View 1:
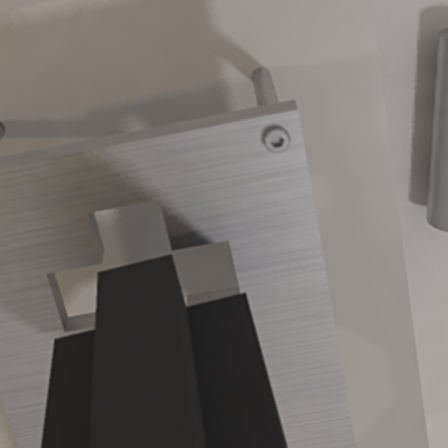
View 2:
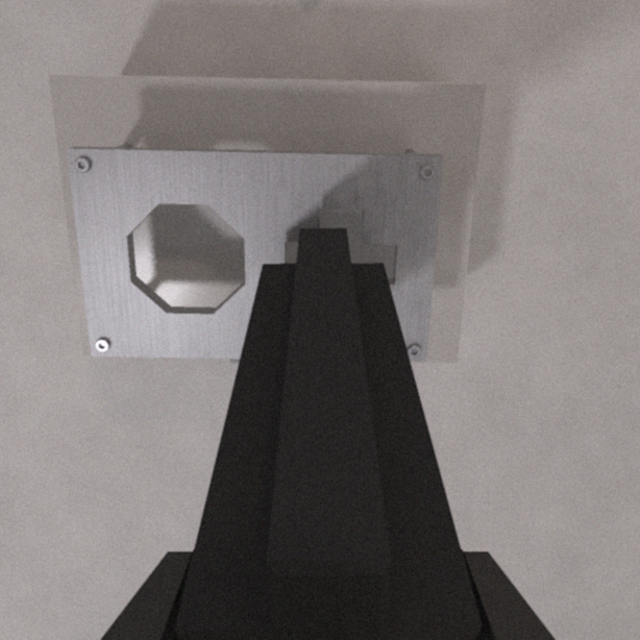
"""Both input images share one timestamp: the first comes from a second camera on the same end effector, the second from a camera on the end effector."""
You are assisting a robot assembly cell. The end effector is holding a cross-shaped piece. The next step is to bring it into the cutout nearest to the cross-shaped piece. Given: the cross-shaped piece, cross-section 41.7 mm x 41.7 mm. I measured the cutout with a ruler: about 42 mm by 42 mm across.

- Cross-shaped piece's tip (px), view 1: x=158, y=343
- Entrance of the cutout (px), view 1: x=144, y=287
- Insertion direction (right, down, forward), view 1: [0.00, -0.38, 0.92]
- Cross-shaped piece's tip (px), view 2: x=323, y=282
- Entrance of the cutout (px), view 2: x=340, y=263
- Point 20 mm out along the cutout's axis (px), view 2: x=341, y=283
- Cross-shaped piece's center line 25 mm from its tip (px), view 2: x=323, y=318
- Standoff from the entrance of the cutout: 13.2 mm
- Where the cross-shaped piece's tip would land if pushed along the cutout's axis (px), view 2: x=323, y=269
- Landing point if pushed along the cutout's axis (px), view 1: x=160, y=308

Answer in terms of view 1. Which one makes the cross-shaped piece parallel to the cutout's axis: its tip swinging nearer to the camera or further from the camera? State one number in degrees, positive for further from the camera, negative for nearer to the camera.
-2.2

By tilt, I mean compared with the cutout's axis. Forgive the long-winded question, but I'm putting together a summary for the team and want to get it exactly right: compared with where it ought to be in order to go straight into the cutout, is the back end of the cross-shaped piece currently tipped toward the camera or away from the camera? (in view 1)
Toward

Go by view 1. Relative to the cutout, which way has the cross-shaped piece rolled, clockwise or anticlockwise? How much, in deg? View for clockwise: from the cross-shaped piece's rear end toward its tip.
1.2 degrees anticlockwise

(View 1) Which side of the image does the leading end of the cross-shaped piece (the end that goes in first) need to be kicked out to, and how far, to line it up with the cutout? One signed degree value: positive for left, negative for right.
-4.3°

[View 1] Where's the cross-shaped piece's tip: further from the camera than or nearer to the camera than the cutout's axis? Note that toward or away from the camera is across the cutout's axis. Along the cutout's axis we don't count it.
Further

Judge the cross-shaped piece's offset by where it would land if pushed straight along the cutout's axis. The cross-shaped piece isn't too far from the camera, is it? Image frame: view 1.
Yes, it is.
